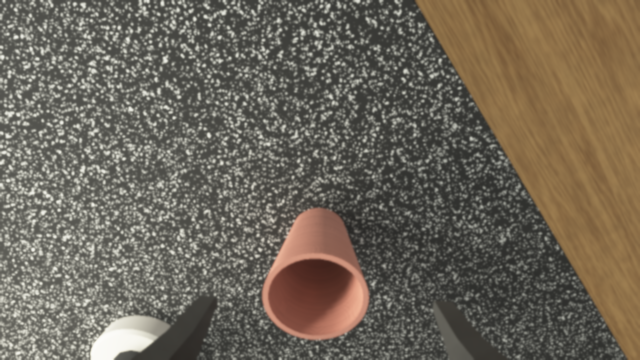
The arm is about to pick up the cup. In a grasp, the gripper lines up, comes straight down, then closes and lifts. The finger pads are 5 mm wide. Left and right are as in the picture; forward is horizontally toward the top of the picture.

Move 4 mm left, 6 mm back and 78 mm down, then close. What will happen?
A finger catches its edge, and pushes it aside.
